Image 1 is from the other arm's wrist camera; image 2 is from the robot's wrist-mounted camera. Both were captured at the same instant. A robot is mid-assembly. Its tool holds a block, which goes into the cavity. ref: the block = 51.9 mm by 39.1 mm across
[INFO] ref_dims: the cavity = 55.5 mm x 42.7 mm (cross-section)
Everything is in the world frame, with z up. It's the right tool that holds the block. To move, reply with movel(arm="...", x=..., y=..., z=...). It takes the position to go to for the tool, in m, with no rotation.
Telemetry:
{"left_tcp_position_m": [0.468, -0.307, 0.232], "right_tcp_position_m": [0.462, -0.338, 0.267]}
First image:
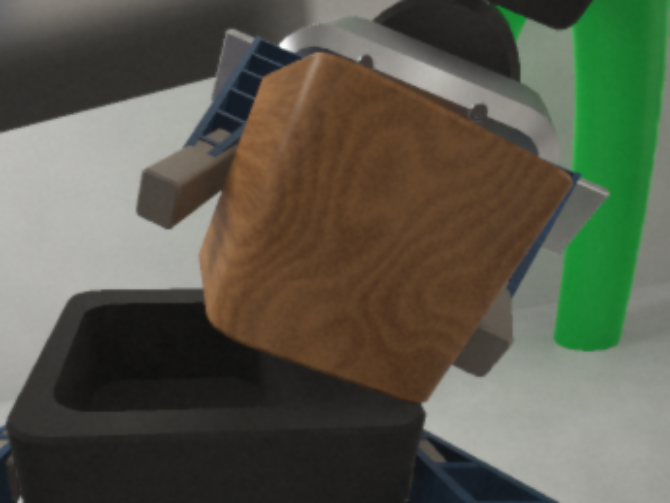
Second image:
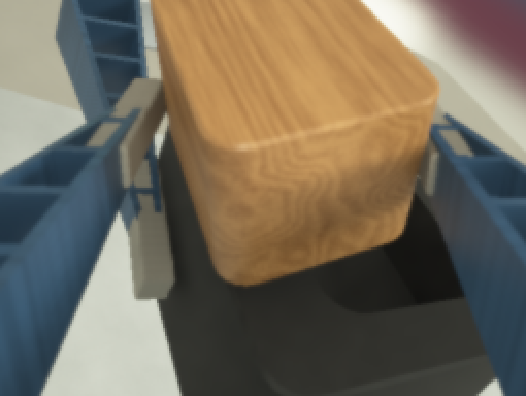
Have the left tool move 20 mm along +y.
movel(arm="left", x=0.468, y=-0.287, z=0.232)
